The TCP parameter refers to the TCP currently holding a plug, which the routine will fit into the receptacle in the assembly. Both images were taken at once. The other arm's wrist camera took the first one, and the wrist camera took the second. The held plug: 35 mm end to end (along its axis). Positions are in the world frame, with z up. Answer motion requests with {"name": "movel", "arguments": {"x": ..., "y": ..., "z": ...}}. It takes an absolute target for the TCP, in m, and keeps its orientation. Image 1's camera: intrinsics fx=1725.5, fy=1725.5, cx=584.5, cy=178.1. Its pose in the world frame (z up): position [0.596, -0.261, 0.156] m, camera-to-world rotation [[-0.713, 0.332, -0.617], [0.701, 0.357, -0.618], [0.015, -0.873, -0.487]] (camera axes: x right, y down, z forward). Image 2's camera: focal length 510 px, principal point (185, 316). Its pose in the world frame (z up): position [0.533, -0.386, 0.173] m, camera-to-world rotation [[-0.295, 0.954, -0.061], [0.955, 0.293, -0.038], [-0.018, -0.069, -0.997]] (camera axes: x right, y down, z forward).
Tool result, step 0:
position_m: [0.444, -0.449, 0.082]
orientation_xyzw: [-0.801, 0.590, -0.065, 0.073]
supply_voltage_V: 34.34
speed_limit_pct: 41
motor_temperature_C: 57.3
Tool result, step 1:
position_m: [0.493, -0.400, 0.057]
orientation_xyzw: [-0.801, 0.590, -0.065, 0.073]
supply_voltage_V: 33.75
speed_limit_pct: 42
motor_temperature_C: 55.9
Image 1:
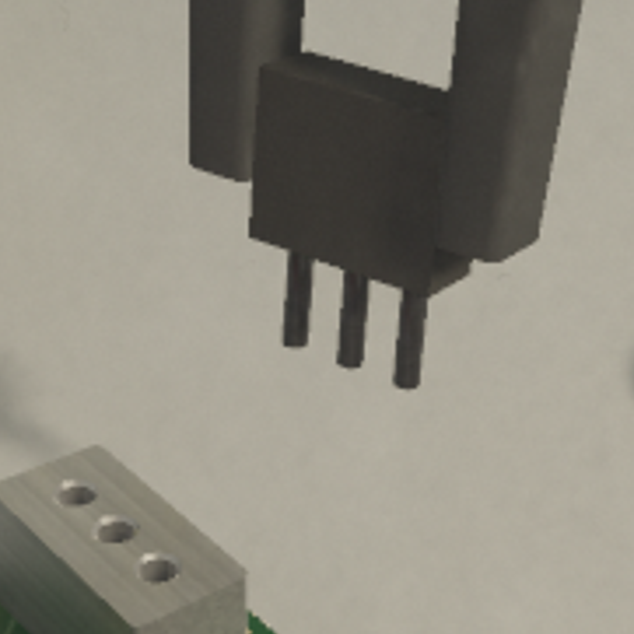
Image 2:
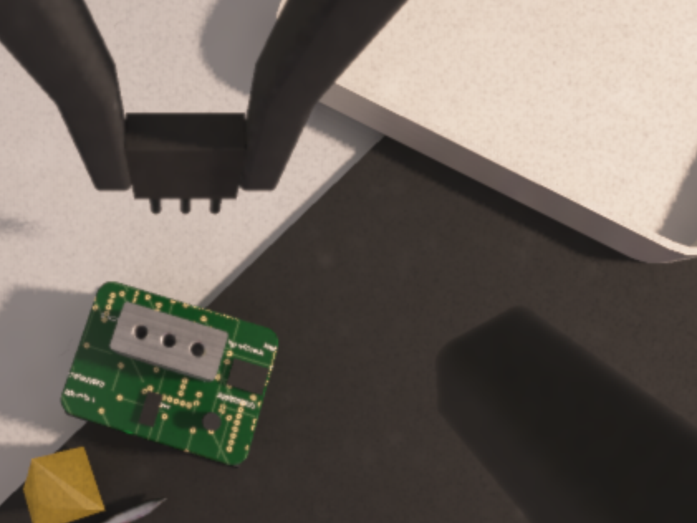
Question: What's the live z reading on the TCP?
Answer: 0.057 m

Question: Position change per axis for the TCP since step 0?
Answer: [0.049, 0.049, -0.025]

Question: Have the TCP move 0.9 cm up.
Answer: {"name": "movel", "arguments": {"x": 0.493, "y": -0.400, "z": 0.066}}

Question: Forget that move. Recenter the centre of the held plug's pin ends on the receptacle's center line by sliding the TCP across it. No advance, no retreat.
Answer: {"name": "movel", "arguments": {"x": 0.528, "y": -0.394, "z": 0.061}}
